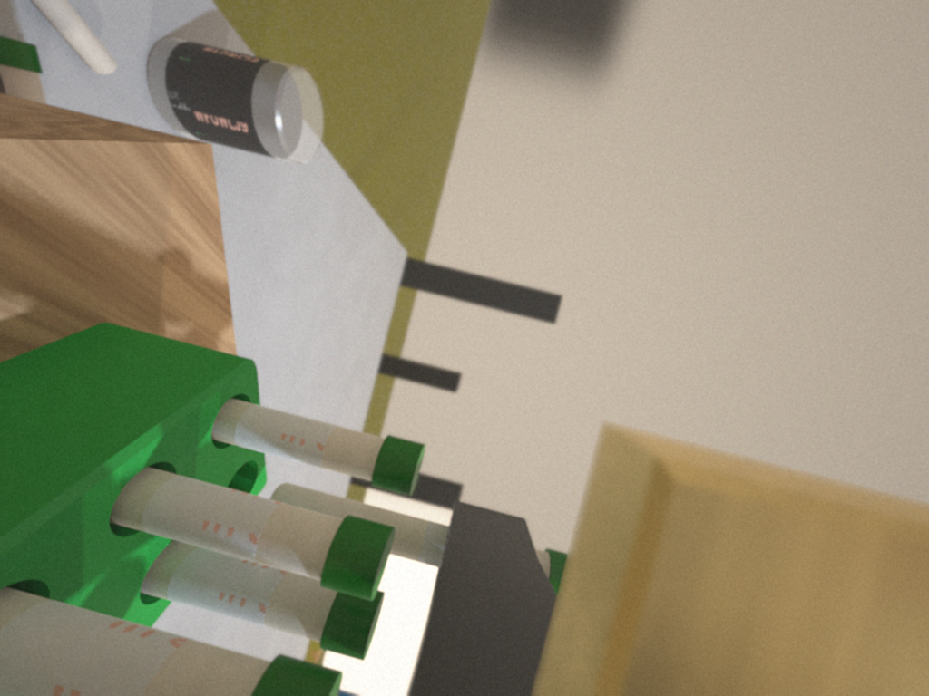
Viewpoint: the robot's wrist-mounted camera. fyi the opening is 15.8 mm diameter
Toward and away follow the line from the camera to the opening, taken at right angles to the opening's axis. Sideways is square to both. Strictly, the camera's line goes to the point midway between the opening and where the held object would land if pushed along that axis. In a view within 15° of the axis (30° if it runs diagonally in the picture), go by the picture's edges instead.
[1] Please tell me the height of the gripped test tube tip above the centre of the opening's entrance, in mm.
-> 12
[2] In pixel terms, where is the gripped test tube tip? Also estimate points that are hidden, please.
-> (276, 500)
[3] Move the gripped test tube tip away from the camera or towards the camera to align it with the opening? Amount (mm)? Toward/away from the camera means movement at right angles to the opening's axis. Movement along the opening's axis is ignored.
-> 1 mm towards
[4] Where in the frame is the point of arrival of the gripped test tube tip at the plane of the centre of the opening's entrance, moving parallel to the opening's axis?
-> (240, 491)
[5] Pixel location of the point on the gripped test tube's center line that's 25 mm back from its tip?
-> (351, 521)
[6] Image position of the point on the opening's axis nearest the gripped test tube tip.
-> (277, 495)
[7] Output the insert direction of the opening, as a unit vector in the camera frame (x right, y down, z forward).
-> [-0.97, -0.24, 0.03]
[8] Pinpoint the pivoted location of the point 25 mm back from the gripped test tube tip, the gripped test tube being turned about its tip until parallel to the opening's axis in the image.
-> (351, 521)
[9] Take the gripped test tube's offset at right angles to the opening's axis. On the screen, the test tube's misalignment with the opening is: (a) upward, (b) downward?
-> (b) downward
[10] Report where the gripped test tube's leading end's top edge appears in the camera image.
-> (283, 483)
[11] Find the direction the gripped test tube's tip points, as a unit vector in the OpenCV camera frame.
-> [-0.97, -0.25, 0.03]
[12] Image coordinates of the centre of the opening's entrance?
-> (241, 485)
